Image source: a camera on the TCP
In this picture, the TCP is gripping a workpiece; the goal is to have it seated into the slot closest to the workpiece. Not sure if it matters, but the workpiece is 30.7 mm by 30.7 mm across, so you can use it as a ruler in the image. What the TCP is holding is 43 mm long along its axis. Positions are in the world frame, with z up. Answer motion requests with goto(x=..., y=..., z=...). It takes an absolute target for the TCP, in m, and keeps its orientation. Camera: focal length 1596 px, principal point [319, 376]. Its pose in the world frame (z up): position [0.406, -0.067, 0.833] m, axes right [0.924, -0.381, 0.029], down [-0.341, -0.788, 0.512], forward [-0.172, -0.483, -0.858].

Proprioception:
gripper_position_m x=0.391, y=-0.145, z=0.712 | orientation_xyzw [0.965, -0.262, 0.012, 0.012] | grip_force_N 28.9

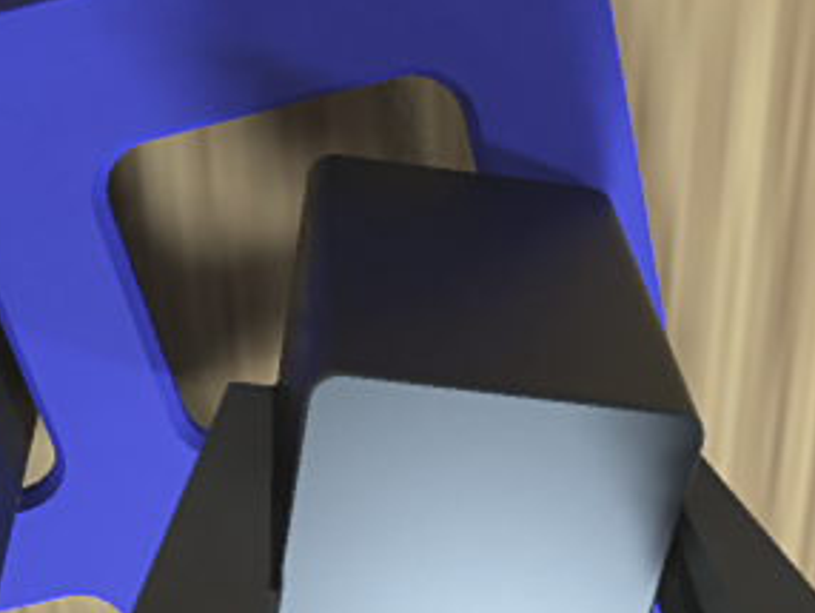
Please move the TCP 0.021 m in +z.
goto(x=0.391, y=-0.145, z=0.733)
